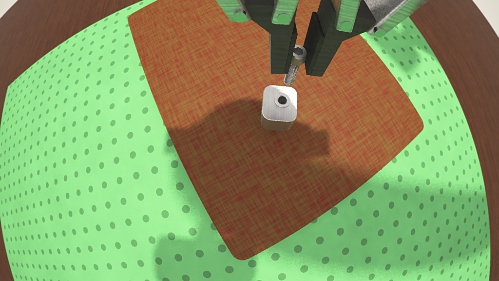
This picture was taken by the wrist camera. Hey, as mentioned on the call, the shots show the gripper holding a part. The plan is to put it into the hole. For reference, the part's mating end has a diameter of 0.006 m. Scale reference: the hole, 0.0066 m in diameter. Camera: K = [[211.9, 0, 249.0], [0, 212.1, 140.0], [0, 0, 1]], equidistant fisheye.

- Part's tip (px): [288, 81]
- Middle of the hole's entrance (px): [282, 99]
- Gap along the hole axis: 27.2 mm
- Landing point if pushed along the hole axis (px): [282, 100]
